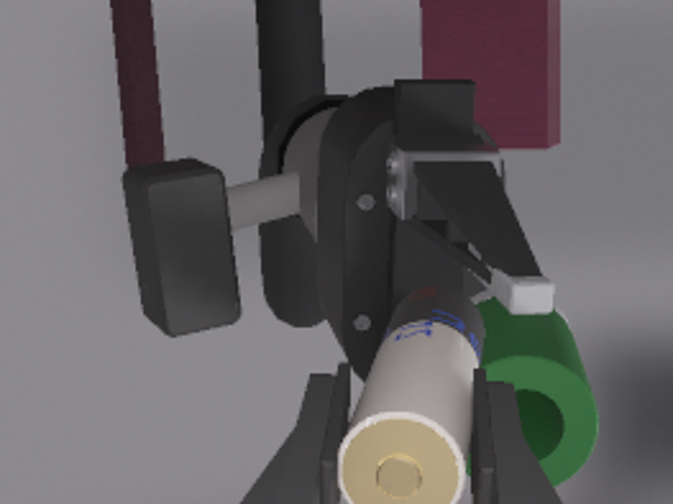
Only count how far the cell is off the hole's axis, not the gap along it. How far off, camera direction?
33.0 mm too close to the camera.
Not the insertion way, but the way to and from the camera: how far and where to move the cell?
33.0 mm farther from the camera
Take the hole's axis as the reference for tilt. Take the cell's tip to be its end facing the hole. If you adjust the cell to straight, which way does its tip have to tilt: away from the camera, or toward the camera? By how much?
Toward the camera, 3 degrees
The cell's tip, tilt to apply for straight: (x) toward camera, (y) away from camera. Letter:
x
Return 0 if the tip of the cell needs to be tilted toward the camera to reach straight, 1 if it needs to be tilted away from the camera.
0
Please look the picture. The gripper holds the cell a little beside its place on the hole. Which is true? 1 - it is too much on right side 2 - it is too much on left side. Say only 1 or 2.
2
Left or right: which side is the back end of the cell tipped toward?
Left
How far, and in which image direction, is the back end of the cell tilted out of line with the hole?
5° to the left
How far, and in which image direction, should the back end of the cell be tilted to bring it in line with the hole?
5° to the right
